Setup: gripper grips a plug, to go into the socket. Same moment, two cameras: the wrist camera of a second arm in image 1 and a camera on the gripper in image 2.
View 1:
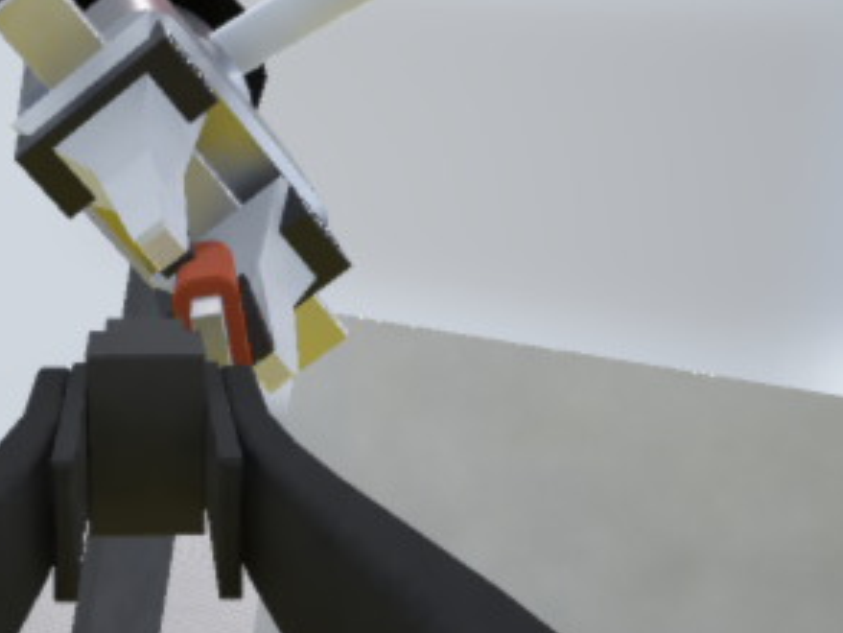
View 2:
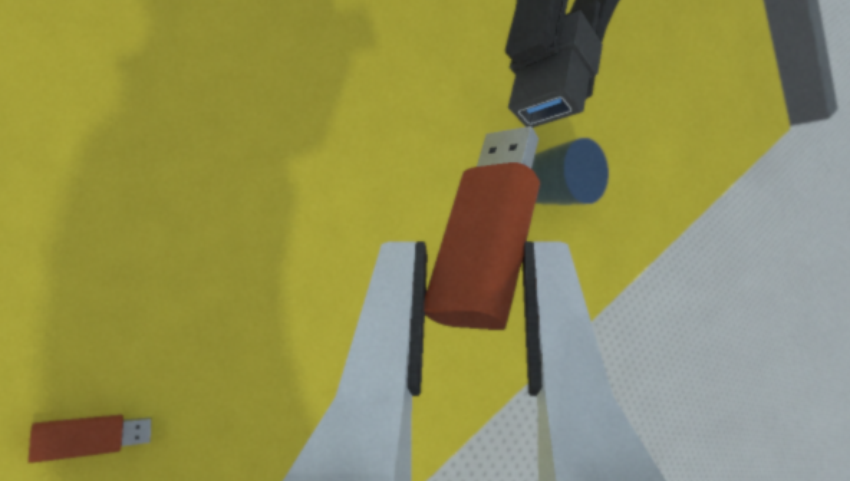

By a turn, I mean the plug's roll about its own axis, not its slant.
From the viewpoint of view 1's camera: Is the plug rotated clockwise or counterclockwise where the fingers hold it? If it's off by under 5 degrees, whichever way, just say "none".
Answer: Clockwise

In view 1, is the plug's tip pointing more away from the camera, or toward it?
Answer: Toward

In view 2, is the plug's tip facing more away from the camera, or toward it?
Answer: Away
